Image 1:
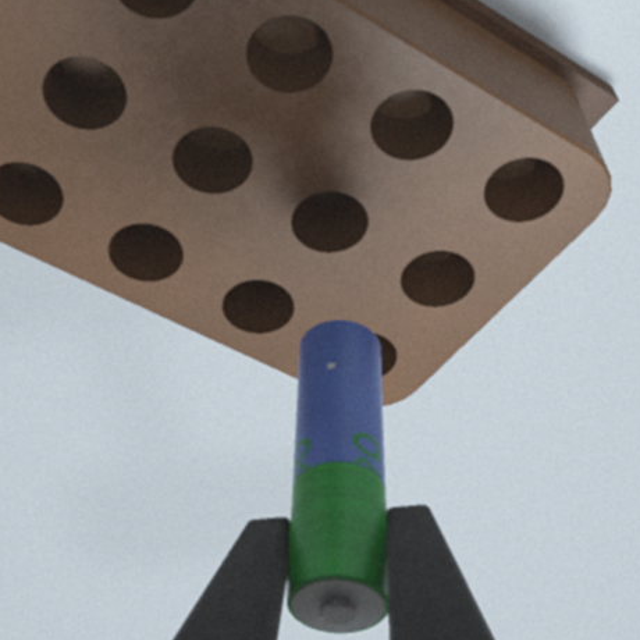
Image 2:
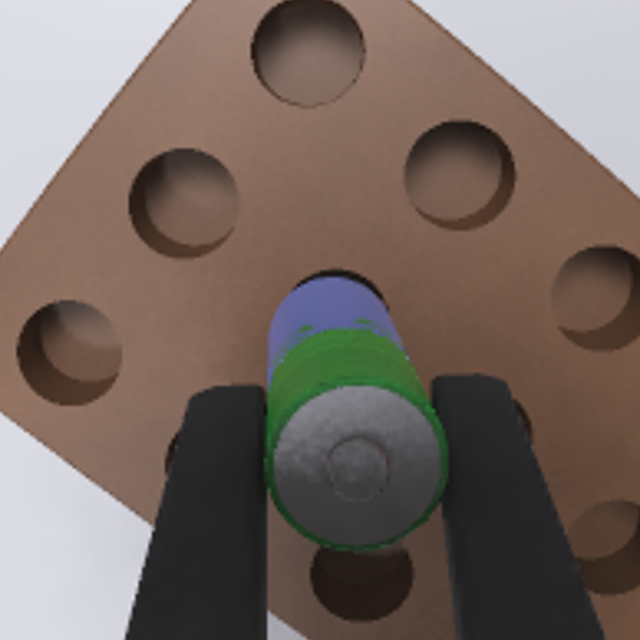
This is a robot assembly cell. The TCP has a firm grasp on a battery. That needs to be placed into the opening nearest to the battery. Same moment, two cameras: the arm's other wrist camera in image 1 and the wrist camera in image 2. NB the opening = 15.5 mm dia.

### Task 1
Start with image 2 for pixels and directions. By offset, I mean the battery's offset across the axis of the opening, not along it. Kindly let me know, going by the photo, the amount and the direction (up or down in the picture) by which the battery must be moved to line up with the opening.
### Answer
Down, 4.3 mm
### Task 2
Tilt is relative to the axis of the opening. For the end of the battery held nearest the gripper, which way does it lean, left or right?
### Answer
right
